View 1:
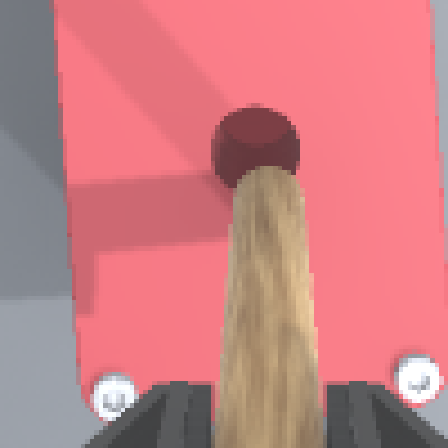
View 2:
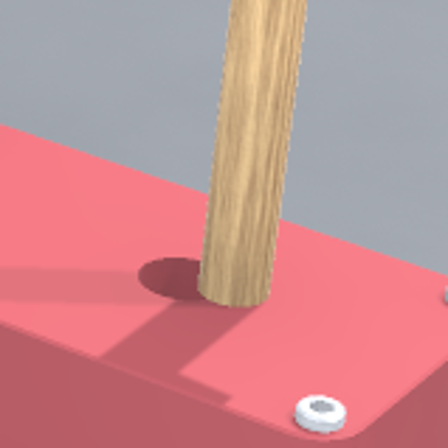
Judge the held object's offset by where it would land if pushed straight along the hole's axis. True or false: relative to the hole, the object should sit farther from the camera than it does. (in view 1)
False
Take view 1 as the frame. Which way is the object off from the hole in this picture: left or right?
right
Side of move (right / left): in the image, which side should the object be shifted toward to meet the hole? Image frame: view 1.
Left
